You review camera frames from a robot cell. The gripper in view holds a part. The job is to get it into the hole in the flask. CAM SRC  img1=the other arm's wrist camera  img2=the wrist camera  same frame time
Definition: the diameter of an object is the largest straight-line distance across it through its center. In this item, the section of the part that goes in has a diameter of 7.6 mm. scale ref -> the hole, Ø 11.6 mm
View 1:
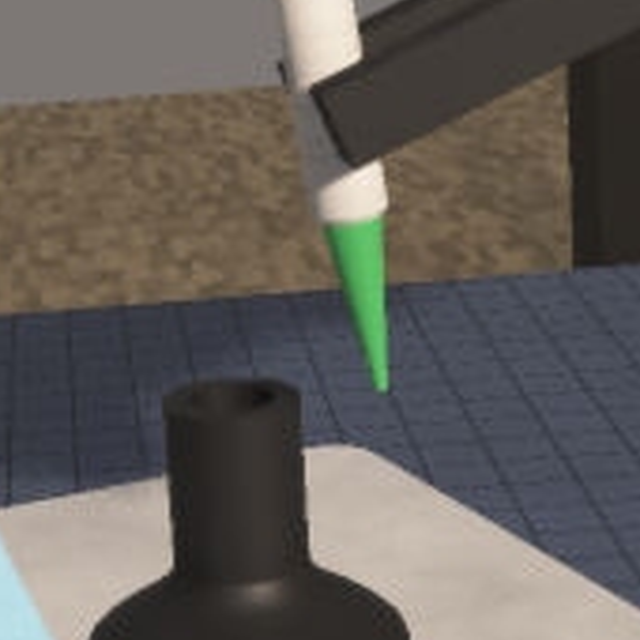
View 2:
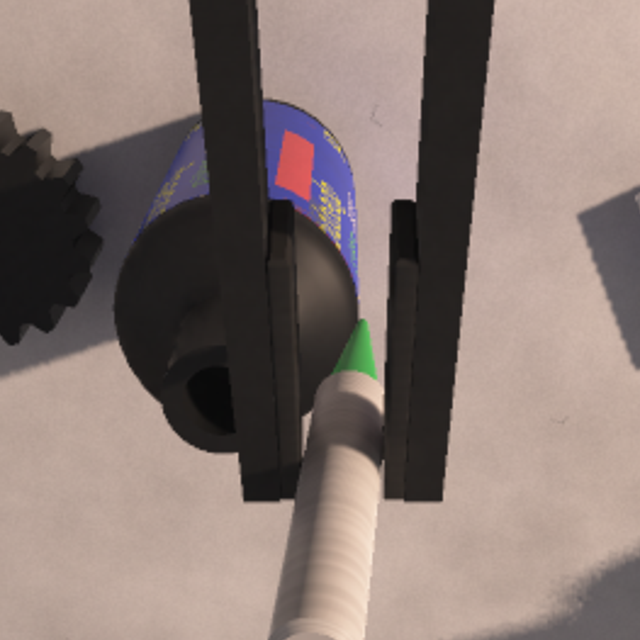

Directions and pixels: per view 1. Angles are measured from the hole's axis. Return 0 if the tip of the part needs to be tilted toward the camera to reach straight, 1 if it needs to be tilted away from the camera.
1

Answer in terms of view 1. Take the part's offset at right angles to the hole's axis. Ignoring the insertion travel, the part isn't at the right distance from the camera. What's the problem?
It's too close to the camera.

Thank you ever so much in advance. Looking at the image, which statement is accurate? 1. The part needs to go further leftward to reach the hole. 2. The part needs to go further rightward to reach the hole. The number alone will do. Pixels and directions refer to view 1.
1

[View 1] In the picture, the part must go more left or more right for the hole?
More left

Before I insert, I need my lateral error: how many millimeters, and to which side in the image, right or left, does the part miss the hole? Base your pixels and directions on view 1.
19.2 mm, right

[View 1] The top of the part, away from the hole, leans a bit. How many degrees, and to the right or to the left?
7° to the left
